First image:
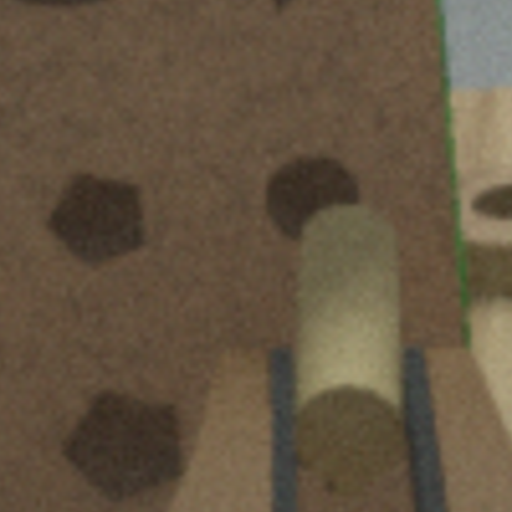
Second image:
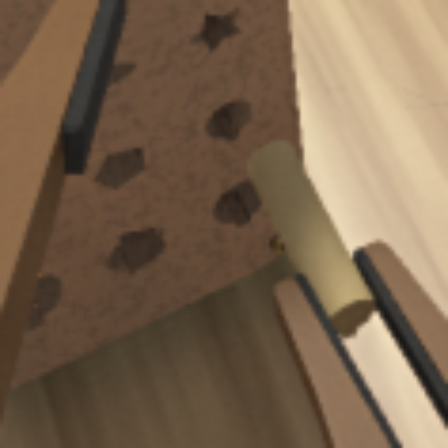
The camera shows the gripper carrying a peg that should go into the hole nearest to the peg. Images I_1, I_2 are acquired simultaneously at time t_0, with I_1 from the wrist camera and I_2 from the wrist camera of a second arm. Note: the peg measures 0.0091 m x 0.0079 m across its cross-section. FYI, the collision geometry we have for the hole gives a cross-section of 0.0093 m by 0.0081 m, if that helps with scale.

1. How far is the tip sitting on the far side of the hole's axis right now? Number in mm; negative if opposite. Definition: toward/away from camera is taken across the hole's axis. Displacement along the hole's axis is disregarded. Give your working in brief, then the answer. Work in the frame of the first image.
The first image: tip at (348, 248), hole at (312, 199)
The second image: tip at (270, 158), hole at (229, 119)
Let g be the gap along the axis, d the offset away from the first image's camera, and s the offset to the right in the first image
s ≈ 2.6 mm
In the first image it looks 4.0 mm out along the axis: 0.38 g + 0.93 d - 0.01 s = 4.0
In the second image it looks 8.2 mm out along the axis: 0.81 g + 0.57 d + 0.15 s = 8.2
Solving: g = 9.3 mm, d = 0.5 mm
Final answer: 0.5
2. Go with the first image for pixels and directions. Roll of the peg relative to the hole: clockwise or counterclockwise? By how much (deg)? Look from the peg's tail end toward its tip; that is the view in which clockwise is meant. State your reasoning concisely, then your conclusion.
Across its tip, its midline runs from (300, 248) to (396, 248)
Matched to the hole, that would run from (300, 251) to (396, 244)
So it's rolled about 5° clockwise
Final answer: 5 deg clockwise
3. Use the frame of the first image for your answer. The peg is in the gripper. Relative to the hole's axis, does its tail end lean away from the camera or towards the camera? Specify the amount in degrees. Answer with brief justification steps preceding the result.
If it were straight, the peg would be seen about 23° from end-on
It's seen about 26° from end-on
Its tail end leans 26 - 23 = 3° away from the camera, so its tip points towards the camera
Final answer: 3 deg away
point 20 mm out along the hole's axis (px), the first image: (318, 298)
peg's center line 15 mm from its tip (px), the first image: (348, 337)
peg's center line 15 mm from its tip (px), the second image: (310, 237)
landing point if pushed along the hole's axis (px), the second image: (244, 115)
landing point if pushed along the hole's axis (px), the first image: (344, 205)
